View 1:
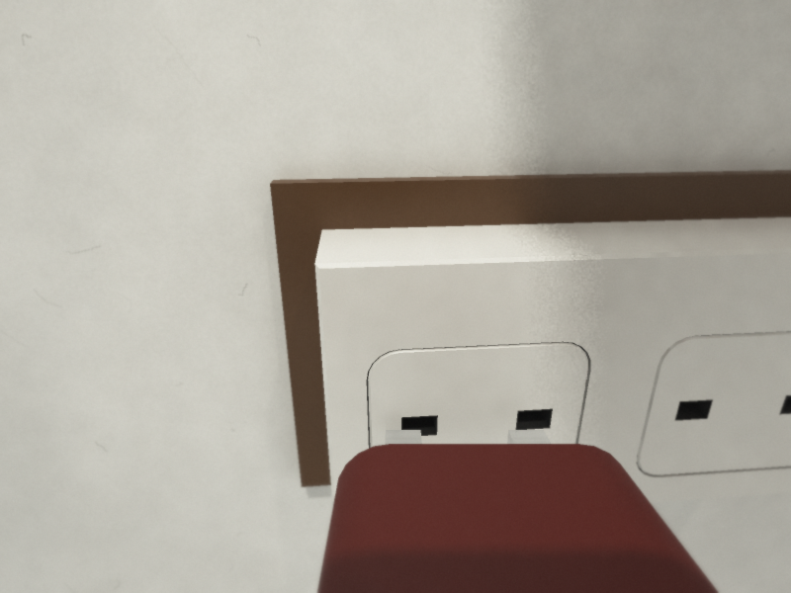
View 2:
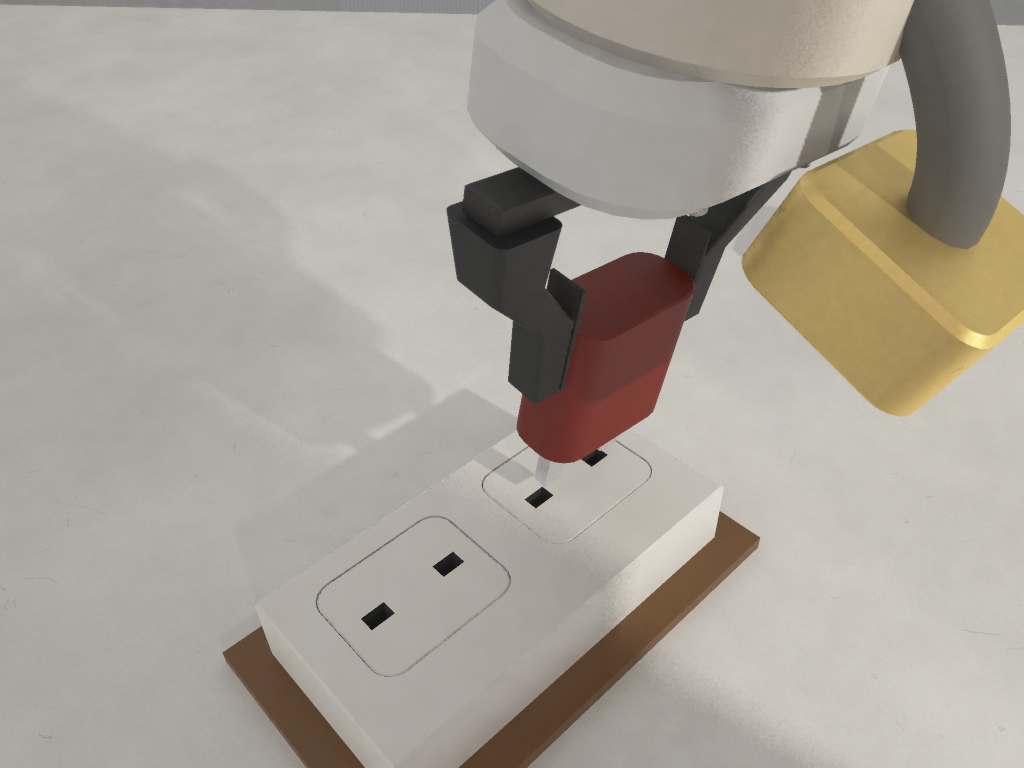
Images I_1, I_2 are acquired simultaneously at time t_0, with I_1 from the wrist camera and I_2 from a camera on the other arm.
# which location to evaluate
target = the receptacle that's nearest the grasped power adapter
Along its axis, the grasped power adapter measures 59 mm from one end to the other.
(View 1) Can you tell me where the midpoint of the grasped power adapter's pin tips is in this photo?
x=463, y=438

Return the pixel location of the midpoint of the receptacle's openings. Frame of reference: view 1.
x=477, y=422

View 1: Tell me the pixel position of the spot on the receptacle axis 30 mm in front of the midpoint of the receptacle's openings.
x=531, y=564

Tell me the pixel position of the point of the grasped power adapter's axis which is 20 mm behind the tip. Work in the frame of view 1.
x=482, y=513

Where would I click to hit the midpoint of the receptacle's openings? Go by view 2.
x=567, y=476

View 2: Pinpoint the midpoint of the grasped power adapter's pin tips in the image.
x=575, y=460

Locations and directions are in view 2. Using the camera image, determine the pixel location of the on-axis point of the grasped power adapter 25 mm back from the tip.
x=592, y=396

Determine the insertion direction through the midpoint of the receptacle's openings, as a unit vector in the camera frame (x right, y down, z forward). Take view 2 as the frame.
[0.03, 0.77, 0.64]

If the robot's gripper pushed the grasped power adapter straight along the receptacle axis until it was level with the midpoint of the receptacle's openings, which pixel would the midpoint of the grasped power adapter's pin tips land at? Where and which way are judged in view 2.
x=575, y=469

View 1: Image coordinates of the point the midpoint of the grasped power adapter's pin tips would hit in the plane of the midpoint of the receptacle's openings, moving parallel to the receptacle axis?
x=459, y=425

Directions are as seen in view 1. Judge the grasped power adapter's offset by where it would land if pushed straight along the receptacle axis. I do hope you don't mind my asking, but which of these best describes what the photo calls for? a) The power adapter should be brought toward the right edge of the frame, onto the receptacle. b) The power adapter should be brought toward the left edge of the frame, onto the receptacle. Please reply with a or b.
a

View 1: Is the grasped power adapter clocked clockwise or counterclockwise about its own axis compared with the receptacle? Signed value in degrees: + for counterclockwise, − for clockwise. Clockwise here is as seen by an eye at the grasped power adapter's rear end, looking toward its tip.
-1

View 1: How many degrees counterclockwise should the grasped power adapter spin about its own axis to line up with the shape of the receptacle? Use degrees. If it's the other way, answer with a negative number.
1

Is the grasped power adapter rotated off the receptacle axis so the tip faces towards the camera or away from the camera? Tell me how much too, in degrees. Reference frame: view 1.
9 degrees away

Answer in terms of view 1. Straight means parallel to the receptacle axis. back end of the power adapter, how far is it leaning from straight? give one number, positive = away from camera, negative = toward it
-9°

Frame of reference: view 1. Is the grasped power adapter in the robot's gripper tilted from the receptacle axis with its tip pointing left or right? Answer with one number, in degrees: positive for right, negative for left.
2

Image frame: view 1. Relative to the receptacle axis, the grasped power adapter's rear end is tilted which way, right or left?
Left

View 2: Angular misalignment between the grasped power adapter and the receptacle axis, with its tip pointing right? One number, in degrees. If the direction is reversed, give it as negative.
-9

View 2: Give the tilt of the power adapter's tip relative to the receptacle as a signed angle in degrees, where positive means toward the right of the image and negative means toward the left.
-9°
